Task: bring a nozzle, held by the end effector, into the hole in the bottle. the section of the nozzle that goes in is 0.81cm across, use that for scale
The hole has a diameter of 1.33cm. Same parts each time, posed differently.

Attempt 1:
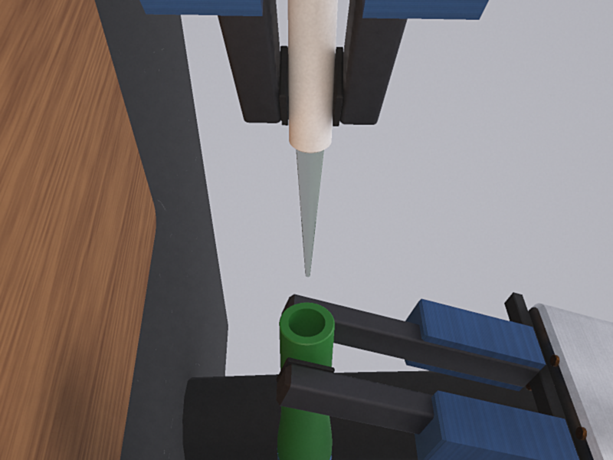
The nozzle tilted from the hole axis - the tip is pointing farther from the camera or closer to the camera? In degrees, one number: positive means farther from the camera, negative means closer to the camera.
0

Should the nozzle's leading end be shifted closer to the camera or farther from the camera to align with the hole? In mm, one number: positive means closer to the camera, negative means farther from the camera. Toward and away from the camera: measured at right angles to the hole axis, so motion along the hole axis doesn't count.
0.0

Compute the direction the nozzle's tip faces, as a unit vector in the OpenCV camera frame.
[-0.01, 0.76, 0.65]

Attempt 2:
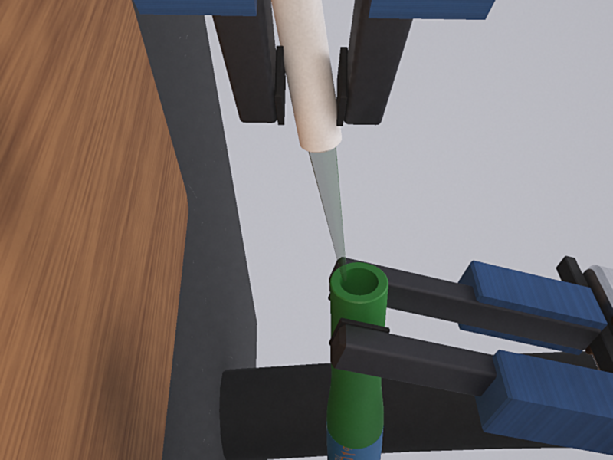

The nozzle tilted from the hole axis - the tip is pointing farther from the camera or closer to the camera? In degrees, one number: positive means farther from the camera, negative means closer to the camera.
-1

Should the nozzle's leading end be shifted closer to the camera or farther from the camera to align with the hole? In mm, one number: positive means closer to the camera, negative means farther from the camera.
-6.7

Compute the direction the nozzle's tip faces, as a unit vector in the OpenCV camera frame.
[0.17, 0.78, 0.61]

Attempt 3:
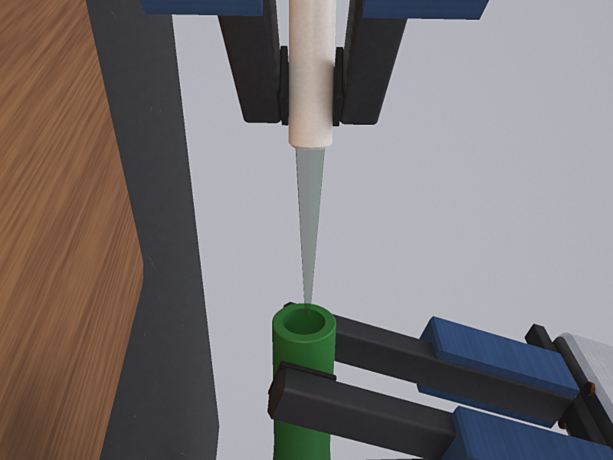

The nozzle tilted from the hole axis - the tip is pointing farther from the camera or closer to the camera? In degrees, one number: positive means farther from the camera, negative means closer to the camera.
-8

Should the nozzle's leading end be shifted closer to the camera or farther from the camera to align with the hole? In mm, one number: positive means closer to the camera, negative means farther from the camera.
-3.8

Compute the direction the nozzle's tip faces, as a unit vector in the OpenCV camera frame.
[-0.01, 0.94, 0.35]

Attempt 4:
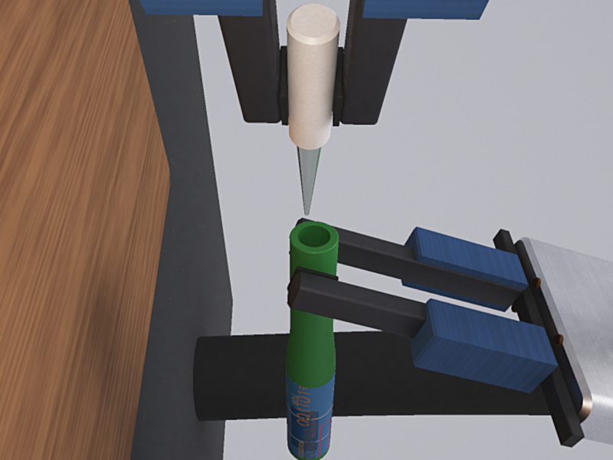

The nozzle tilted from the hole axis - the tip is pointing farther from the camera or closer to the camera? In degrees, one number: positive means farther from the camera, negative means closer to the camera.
25

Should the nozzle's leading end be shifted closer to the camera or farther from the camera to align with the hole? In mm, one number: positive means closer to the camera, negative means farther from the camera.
-14.6

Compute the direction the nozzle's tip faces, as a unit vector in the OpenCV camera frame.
[-0.02, 0.41, 0.91]

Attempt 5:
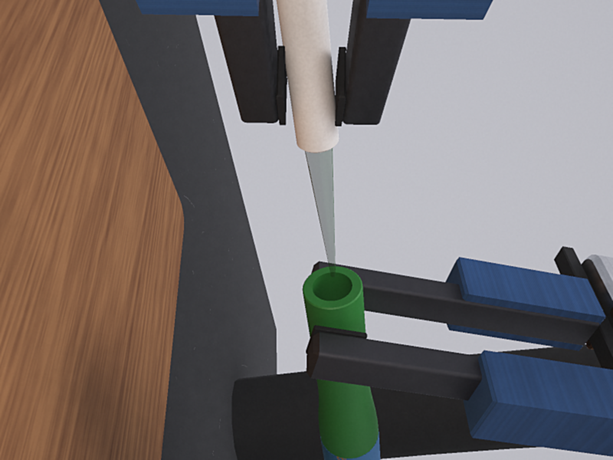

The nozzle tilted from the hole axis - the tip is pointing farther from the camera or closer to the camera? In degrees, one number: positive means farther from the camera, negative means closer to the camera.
1

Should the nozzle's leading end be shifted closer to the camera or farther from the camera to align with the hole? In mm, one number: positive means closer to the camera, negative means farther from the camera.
2.8

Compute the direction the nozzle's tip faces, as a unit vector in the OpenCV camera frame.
[0.11, 0.76, 0.64]

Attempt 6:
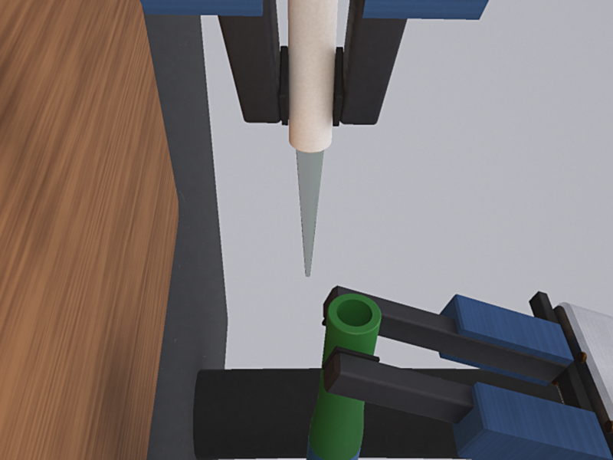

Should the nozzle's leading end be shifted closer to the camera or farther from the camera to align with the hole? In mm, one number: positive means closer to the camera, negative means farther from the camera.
-9.0

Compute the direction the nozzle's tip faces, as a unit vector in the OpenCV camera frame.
[-0.01, 0.76, 0.65]

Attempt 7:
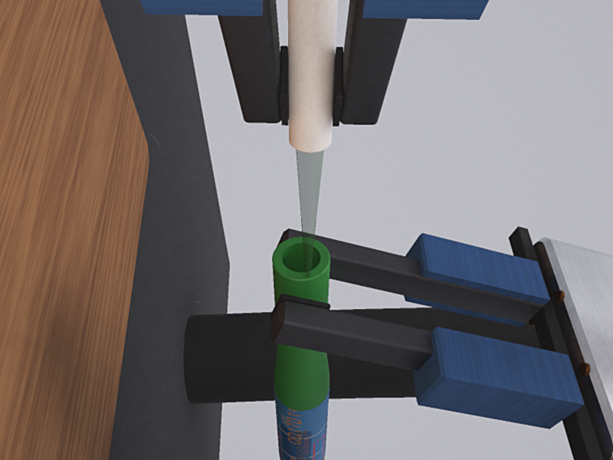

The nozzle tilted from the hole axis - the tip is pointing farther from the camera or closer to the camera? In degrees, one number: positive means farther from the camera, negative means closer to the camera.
-6

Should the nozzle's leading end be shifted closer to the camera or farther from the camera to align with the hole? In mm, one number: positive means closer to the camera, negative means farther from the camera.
-8.1

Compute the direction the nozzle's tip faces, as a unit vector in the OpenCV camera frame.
[-0.01, 0.76, 0.65]

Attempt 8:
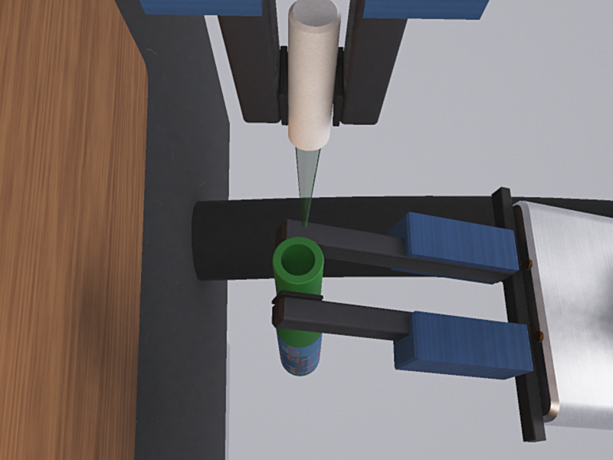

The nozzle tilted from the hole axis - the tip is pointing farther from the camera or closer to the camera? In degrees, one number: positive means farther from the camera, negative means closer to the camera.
-4

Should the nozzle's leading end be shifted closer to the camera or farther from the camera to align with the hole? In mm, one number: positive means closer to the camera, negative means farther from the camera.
3.8

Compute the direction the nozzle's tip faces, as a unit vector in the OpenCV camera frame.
[-0.03, 0.49, 0.87]
